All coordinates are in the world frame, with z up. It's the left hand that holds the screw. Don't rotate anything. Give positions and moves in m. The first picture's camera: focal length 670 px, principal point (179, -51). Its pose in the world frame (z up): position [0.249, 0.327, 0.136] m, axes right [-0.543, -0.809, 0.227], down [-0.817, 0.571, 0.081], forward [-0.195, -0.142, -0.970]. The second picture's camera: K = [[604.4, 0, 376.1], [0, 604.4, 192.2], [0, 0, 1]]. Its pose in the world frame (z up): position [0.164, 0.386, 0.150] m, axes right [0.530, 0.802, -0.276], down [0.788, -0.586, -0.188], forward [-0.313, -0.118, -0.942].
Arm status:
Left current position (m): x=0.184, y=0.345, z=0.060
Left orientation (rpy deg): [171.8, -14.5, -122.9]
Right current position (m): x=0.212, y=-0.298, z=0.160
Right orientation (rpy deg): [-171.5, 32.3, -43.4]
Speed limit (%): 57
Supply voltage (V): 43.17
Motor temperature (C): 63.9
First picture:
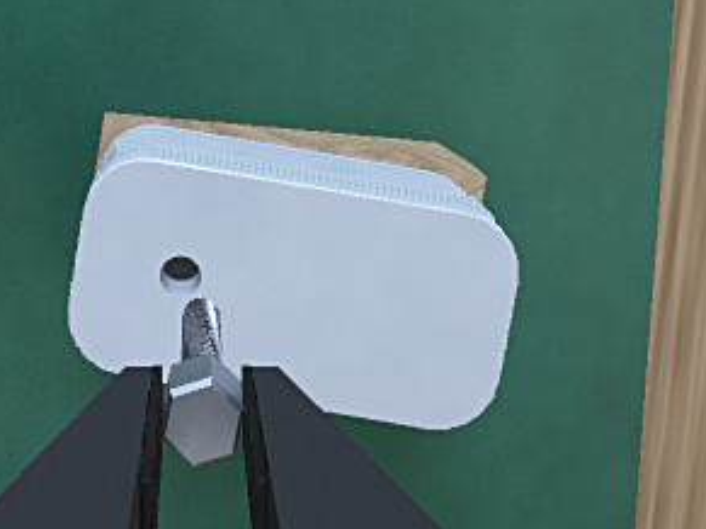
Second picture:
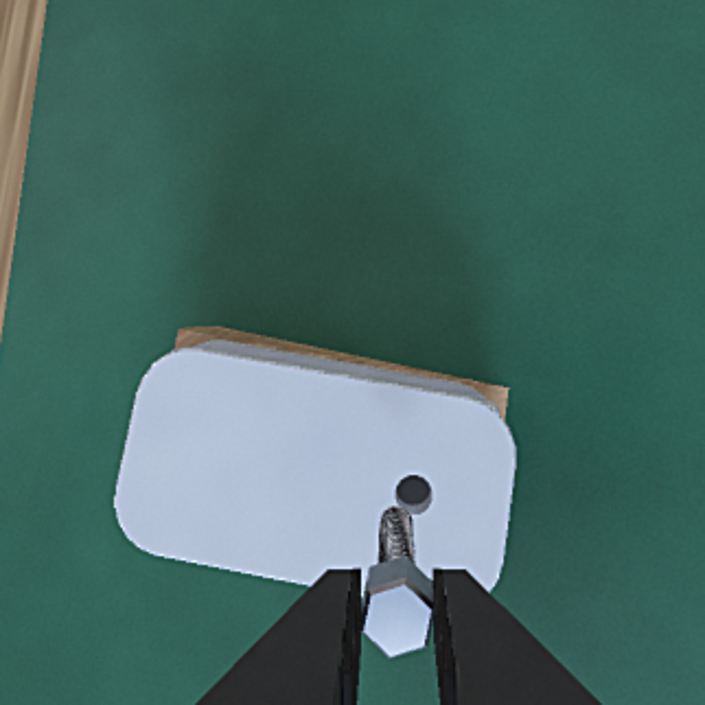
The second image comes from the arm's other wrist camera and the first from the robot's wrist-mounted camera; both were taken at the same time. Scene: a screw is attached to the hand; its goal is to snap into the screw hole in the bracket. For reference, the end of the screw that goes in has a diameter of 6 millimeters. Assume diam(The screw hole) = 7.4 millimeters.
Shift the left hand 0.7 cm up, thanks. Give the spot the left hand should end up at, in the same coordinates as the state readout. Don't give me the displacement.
x=0.184, y=0.345, z=0.067
